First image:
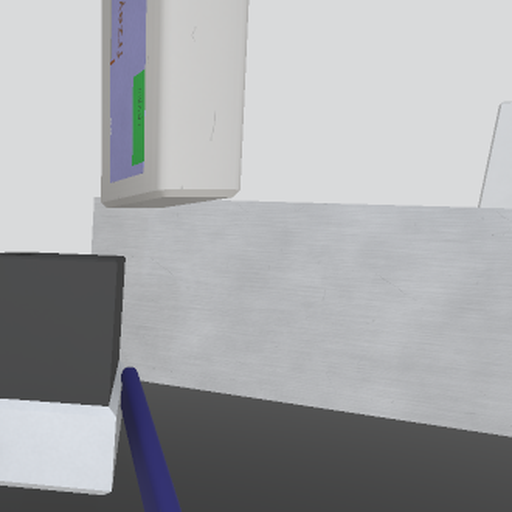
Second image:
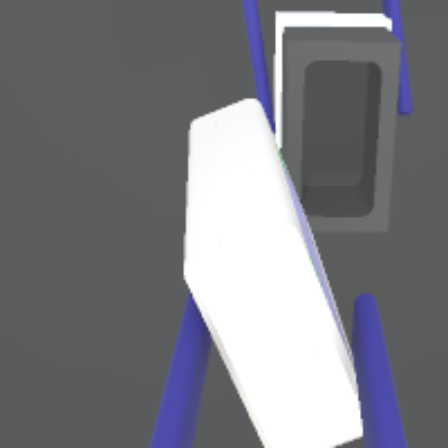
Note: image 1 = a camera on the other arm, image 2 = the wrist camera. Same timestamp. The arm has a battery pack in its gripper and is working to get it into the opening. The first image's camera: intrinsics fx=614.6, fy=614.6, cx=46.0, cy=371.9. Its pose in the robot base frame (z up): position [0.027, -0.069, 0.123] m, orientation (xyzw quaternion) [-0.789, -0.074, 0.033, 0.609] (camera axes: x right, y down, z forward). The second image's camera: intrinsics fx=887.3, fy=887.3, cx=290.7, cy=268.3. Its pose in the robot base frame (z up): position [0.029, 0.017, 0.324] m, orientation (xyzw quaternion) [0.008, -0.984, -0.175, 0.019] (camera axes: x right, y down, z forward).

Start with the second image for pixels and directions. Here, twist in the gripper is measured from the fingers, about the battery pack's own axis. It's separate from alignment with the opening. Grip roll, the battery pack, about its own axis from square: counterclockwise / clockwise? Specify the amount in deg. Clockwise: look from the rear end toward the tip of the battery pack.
22.0° counterclockwise
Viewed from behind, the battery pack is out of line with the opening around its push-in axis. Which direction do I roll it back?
Clockwise
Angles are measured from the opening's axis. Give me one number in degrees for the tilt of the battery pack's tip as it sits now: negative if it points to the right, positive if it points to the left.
+3.0°
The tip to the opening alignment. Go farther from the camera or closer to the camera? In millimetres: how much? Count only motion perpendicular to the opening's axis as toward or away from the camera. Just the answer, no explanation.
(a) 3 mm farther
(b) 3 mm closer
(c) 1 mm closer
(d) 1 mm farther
b
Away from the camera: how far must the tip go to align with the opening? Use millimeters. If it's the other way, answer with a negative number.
-3
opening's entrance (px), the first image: [58, 255]
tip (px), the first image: [162, 203]
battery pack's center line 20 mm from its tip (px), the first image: [165, 103]
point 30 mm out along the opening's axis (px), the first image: [64, 104]
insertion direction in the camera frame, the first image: [-0.04, 0.98, 0.21]
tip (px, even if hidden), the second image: [252, 181]
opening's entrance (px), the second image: [340, 141]
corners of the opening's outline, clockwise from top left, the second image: [304, 60], [382, 61], [373, 217], [300, 216]
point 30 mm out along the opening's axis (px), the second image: [353, 178]
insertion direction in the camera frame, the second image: [-0.04, -0.39, 0.92]
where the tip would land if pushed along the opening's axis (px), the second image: [252, 167]
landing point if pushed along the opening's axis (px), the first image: [158, 258]
